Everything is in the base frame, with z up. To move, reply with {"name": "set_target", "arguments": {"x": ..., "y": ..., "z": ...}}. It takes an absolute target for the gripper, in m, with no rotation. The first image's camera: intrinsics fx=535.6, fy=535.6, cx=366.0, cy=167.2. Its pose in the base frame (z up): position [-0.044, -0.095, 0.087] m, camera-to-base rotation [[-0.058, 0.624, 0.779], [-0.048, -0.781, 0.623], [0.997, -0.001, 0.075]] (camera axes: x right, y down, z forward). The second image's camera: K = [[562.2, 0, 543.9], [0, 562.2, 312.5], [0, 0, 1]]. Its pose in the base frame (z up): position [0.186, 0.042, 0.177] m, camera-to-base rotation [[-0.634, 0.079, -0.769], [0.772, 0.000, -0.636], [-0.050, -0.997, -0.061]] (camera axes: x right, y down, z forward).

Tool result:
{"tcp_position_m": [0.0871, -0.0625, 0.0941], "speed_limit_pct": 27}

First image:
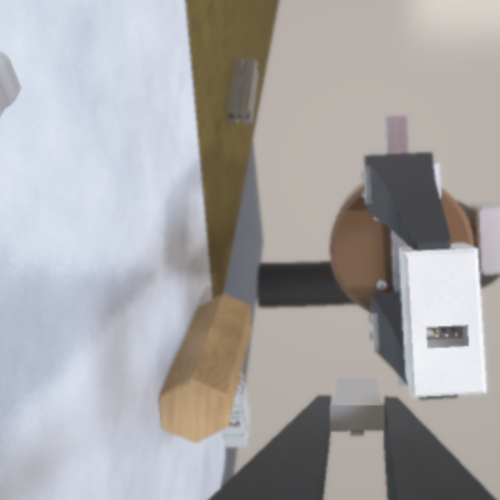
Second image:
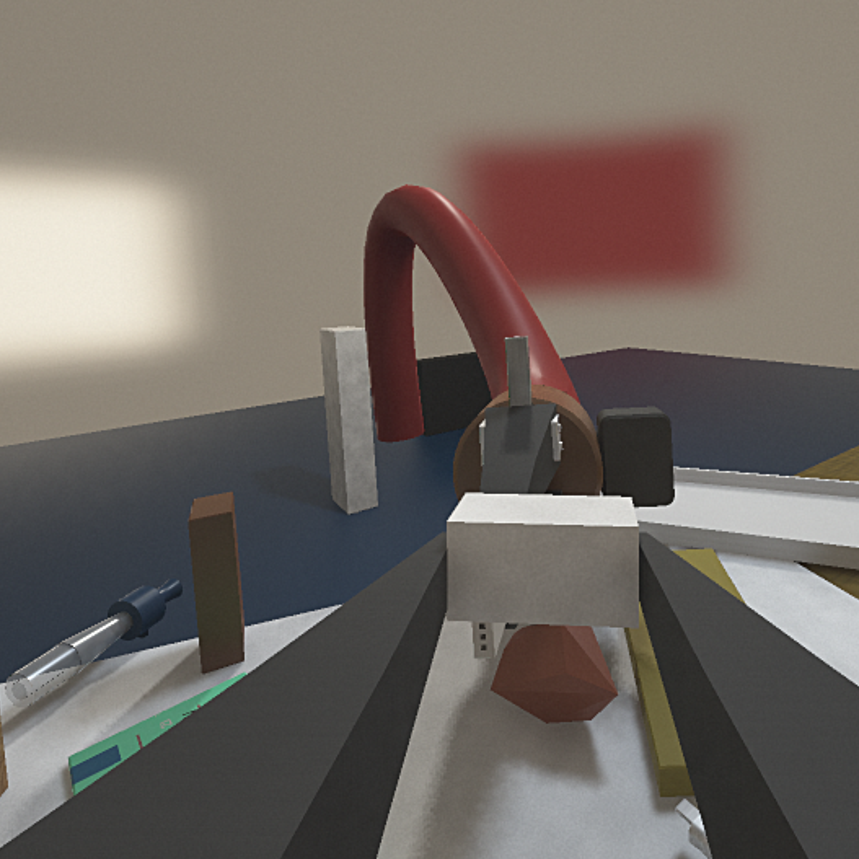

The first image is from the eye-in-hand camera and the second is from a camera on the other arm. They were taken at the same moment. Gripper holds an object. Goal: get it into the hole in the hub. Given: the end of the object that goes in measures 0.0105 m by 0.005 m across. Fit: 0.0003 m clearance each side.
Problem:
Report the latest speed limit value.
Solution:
27%
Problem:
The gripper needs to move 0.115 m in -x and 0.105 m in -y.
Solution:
{"name": "set_target", "arguments": {"x": -0.0279, "y": -0.1675, "z": 0.0941}}
